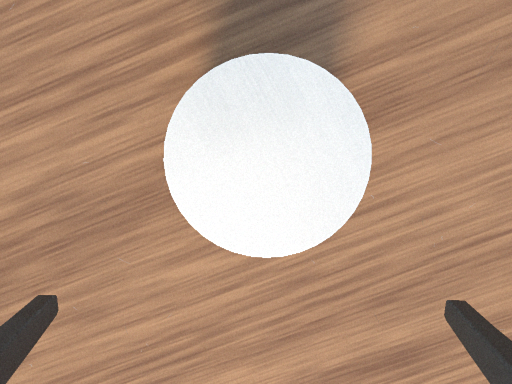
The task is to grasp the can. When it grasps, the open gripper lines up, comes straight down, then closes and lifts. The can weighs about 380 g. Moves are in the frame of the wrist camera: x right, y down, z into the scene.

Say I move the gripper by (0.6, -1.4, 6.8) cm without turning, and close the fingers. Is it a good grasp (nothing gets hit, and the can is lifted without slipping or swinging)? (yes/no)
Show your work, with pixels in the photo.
Open fingertips: (141, 230) and (393, 234)
Their height above the table: 8.7 cm
Way in: clear.
The fingers overlap it by 2.3 cm from their tips.
They meet a corner or a slope.
That's too steep for friction to hold.
Answer: no

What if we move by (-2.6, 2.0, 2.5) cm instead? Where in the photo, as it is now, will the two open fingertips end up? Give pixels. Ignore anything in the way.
(11, 346) and (333, 350)

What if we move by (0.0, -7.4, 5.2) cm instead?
(115, 79) and (389, 83)
